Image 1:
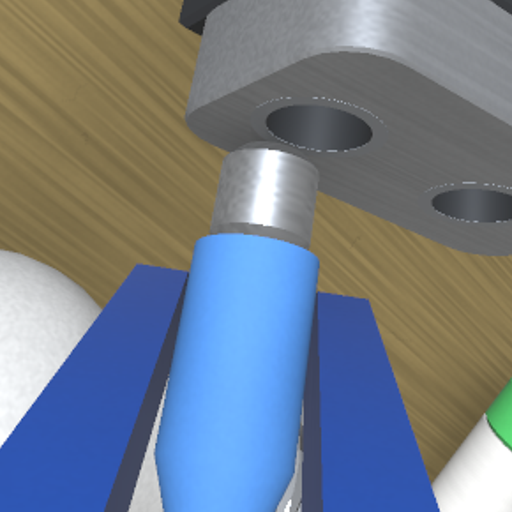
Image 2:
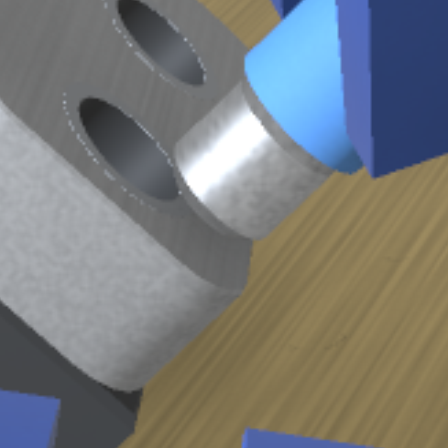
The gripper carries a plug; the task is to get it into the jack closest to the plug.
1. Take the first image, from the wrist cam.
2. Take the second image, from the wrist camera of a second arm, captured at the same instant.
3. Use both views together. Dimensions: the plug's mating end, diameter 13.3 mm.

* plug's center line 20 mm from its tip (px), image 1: [249, 301]
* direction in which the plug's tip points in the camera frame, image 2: [-0.69, 0.69, 0.21]
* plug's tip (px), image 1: [272, 155]
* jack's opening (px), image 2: [129, 148]
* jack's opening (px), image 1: [318, 128]
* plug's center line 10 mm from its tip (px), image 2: [275, 138]
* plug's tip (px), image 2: [208, 202]

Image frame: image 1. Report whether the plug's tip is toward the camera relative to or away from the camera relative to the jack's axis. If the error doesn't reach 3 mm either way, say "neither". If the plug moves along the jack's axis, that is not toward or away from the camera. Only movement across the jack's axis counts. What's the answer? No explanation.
away

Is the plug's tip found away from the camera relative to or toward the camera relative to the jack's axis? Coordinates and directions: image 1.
away

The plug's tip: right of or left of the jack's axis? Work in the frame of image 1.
left

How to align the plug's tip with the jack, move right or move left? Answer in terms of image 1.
right
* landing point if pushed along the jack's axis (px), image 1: [274, 147]
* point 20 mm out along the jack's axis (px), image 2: [263, 18]
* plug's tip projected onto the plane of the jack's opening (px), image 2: [200, 210]
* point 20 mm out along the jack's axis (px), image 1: [298, 281]

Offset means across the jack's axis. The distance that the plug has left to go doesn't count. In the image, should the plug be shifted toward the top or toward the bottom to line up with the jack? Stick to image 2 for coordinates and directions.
Toward the top

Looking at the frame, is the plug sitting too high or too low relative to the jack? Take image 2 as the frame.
Too low
